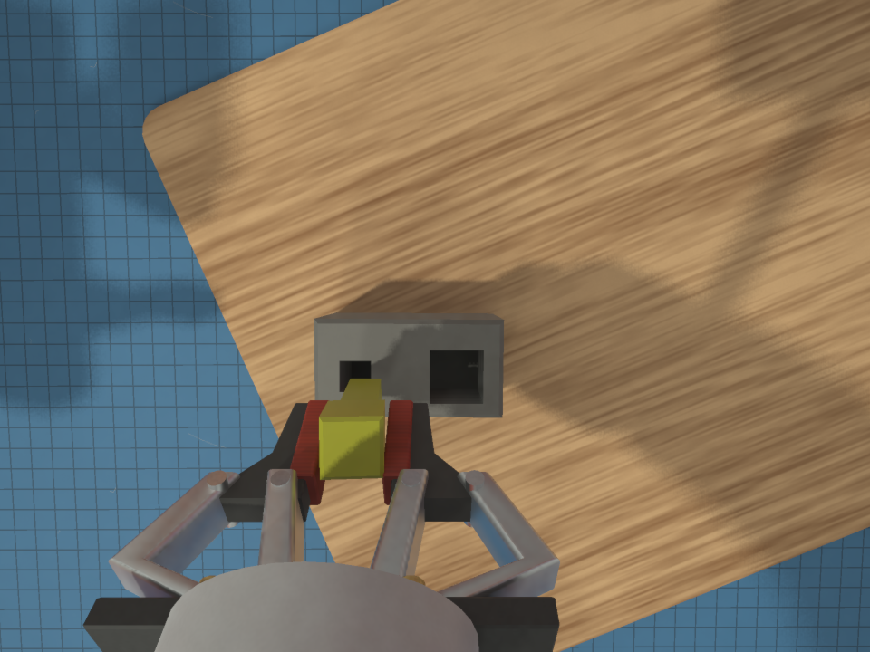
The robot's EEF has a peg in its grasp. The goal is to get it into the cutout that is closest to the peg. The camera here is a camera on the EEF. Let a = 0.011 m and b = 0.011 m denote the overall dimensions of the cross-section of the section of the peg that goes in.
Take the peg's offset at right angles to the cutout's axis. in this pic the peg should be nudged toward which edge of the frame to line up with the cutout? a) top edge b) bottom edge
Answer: a

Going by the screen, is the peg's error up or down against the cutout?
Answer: The error is down on the screen.

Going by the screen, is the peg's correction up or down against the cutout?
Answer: The correction is up on the screen.

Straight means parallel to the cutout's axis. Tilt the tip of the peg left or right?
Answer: Right

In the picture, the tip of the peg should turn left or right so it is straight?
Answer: right

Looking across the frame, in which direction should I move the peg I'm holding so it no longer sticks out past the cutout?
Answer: To the left.
